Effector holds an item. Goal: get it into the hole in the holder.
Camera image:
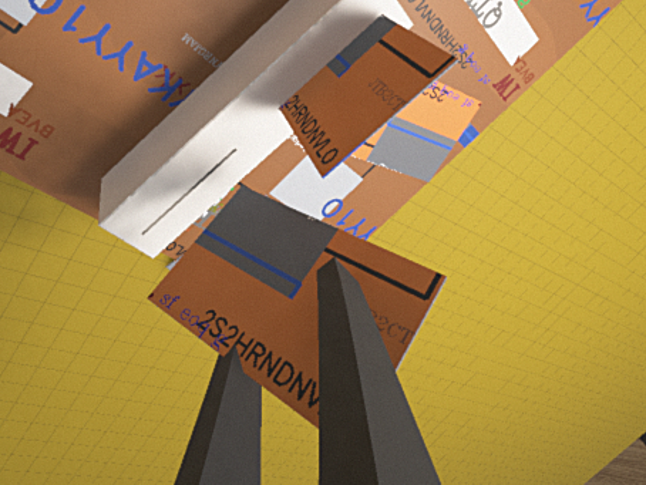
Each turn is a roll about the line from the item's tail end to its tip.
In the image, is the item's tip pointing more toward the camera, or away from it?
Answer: Away
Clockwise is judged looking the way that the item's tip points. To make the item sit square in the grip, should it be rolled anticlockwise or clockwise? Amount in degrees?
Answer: Anticlockwise, 21°
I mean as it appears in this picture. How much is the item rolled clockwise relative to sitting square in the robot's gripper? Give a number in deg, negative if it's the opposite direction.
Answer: 21
